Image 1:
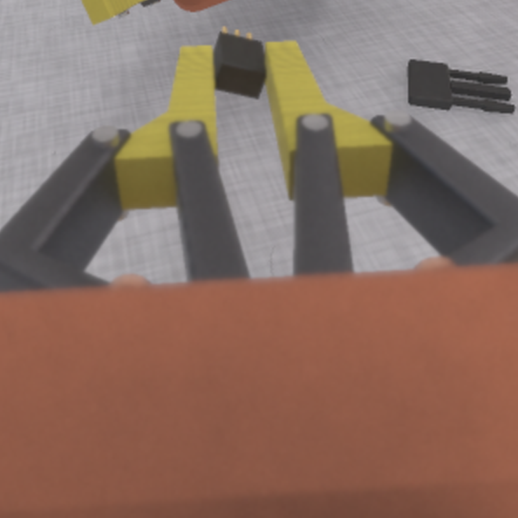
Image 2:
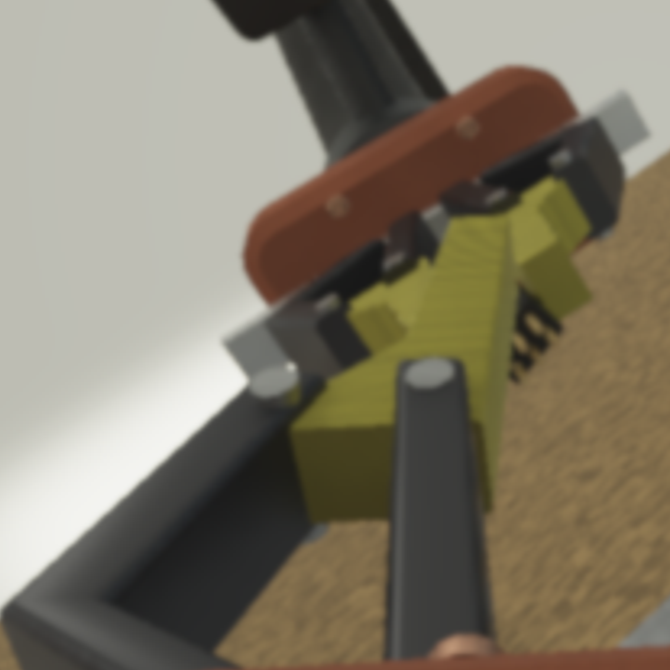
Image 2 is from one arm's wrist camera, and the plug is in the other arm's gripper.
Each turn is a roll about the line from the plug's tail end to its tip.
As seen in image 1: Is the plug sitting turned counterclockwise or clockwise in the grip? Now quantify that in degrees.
clockwise, 18 degrees
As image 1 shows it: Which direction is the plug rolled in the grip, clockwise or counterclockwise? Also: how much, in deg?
clockwise, 18 degrees
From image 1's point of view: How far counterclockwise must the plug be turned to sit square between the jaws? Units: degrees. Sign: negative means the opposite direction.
+18
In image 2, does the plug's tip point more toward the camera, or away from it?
toward
